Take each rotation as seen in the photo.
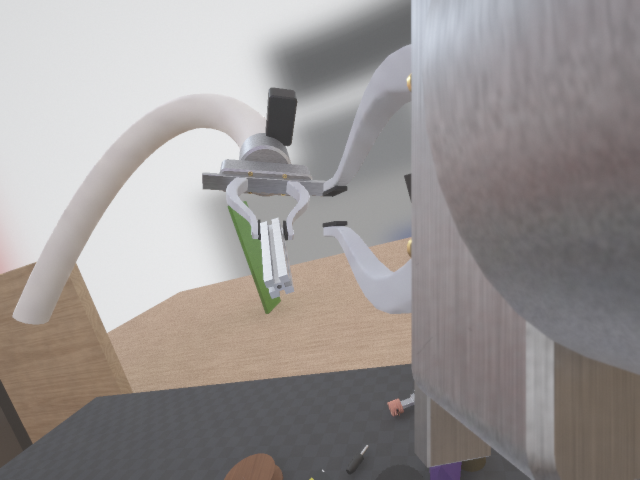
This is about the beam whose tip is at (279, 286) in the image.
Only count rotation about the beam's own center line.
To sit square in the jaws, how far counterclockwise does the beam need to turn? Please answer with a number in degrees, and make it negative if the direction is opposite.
-23

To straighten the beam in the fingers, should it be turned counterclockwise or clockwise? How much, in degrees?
Clockwise, 23°
